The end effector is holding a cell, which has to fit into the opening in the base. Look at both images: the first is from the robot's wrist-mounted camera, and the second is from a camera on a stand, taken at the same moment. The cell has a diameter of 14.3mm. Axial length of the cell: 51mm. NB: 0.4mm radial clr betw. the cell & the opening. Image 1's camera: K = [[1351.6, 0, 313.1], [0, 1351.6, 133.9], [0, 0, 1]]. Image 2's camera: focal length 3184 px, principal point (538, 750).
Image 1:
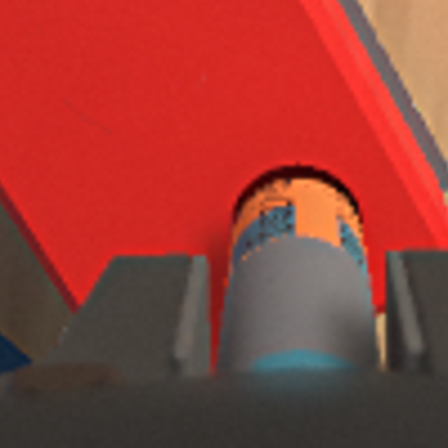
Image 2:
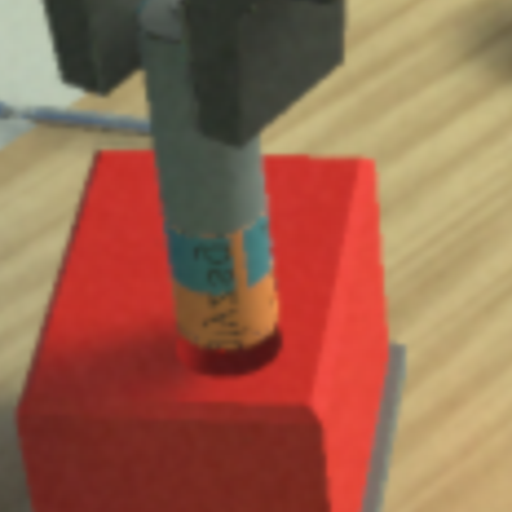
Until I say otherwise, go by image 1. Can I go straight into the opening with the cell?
Yes. It's lined up and straight, so push it straight in.
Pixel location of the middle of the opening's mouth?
(296, 228)
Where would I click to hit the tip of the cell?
(297, 239)
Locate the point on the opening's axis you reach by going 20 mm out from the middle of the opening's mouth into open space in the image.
(297, 292)
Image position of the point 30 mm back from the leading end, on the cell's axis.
(298, 348)
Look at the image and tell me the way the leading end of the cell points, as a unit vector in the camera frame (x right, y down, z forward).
[-0.02, -0.25, 0.97]
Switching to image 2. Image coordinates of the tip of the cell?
(227, 319)
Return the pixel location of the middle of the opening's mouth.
(229, 343)
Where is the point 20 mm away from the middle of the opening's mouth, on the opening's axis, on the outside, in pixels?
(215, 228)
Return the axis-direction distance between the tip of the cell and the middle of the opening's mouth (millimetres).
4.2 mm
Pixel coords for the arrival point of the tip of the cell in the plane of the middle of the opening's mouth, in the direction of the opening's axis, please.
(230, 343)
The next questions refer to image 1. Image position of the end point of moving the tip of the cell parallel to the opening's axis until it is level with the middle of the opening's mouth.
(297, 227)
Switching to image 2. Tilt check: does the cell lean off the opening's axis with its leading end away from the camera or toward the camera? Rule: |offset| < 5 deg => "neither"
neither
